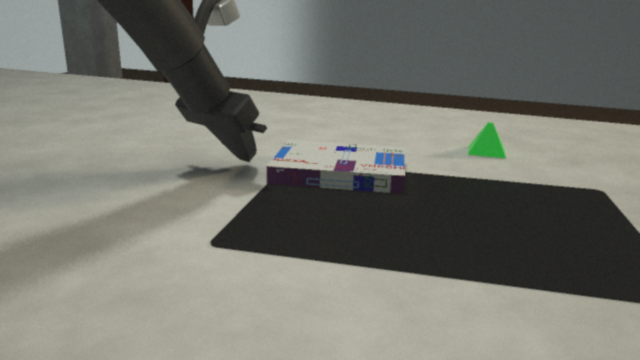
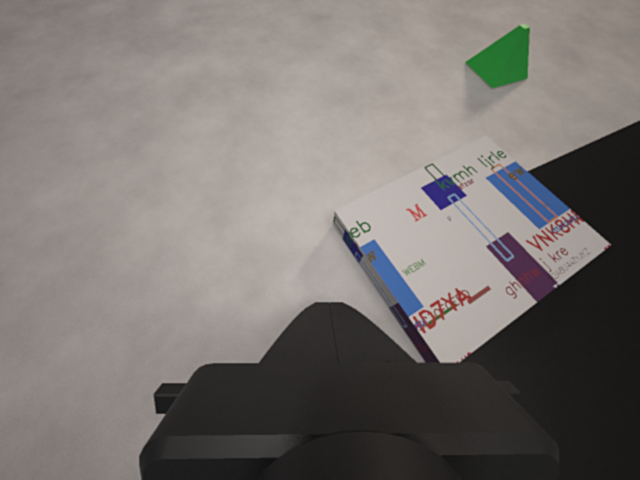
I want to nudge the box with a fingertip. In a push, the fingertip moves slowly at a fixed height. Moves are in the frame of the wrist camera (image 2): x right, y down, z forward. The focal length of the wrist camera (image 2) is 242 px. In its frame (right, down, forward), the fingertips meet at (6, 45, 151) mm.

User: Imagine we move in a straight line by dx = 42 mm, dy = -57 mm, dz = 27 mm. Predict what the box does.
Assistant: It slides, and turns clockwise by about 15° (seen from above).
